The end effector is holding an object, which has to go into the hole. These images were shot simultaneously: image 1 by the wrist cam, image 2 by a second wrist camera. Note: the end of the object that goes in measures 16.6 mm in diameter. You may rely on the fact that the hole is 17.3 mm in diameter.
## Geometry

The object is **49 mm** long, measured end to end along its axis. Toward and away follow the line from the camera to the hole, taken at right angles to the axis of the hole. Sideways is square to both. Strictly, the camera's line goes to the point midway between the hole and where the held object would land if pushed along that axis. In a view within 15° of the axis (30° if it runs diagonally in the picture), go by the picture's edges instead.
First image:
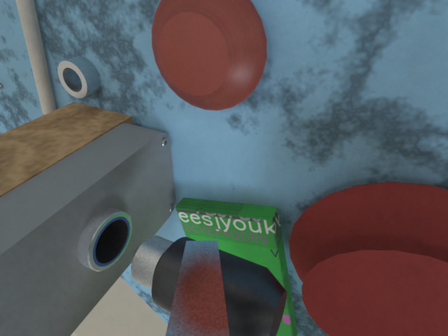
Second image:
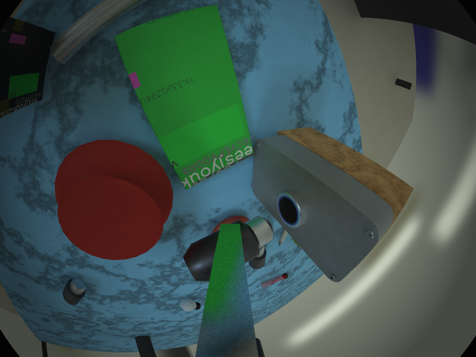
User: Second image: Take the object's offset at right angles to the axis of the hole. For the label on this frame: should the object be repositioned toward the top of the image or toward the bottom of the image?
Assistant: Top
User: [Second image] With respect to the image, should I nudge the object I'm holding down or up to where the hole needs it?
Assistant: up
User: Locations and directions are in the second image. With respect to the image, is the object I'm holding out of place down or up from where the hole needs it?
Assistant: down
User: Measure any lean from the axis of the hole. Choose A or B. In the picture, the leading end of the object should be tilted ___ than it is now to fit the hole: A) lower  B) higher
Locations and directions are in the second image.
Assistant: A
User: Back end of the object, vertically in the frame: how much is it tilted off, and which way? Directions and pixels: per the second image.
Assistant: 7°, down
